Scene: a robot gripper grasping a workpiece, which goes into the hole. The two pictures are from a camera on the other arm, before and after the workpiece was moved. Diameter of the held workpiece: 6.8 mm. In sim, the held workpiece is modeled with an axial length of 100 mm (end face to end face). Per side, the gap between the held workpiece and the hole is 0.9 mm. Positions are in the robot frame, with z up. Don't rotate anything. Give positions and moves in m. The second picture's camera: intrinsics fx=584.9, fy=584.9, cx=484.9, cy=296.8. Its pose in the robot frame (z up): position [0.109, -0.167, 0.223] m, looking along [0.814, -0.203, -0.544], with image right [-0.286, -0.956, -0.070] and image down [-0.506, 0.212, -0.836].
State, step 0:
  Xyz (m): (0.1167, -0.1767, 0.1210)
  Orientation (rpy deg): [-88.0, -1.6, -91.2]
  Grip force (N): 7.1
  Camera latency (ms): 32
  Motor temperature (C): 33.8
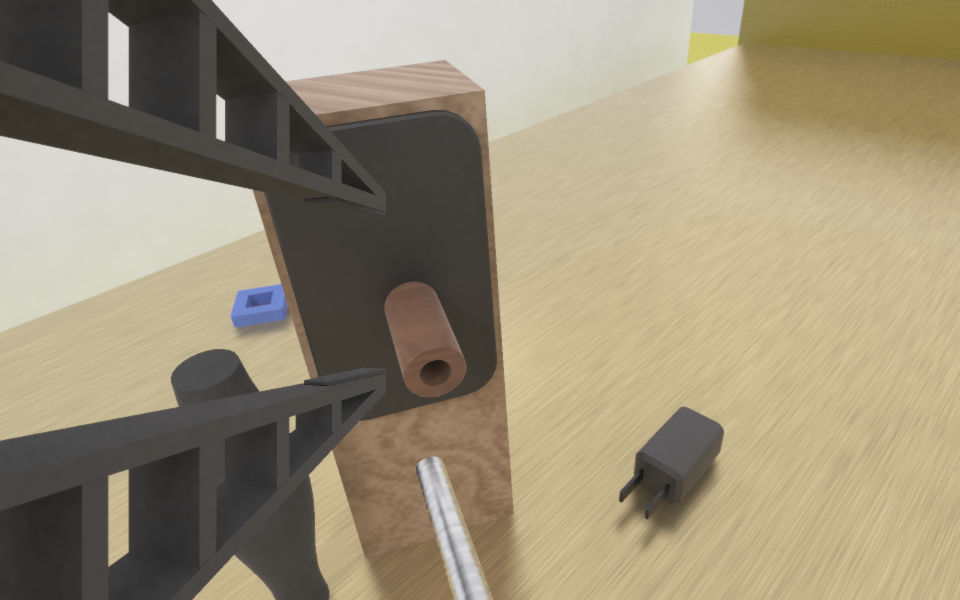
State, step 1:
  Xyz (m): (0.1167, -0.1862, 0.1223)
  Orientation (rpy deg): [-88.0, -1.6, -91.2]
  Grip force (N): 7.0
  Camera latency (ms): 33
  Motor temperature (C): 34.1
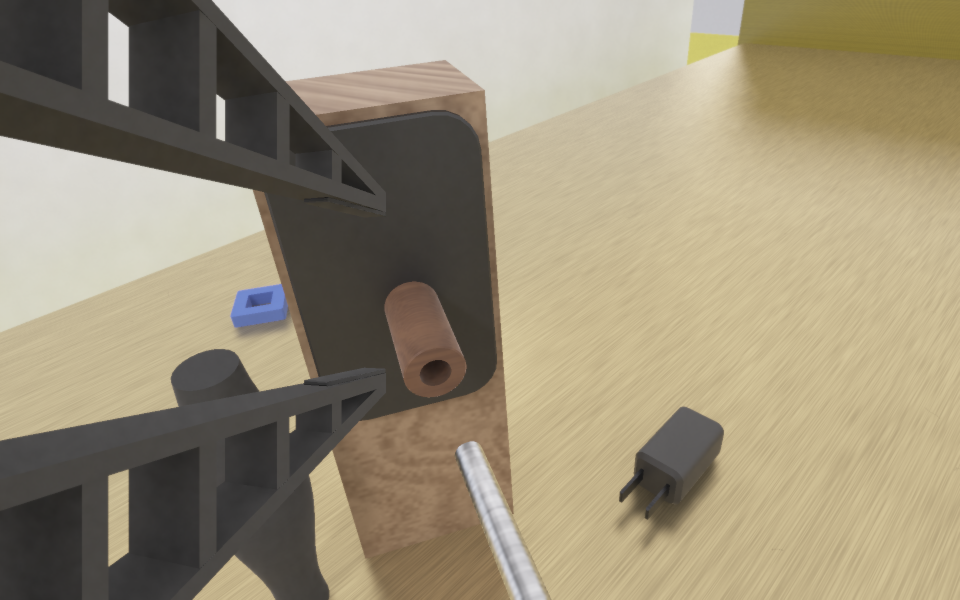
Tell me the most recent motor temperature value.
34.1 C
